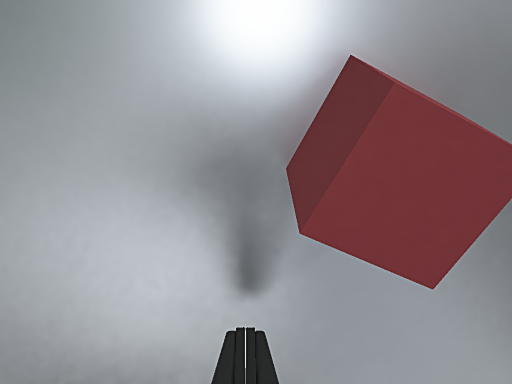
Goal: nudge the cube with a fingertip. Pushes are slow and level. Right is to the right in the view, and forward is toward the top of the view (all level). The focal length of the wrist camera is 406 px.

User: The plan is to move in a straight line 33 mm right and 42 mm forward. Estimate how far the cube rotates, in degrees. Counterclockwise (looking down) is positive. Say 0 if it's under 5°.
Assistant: 31
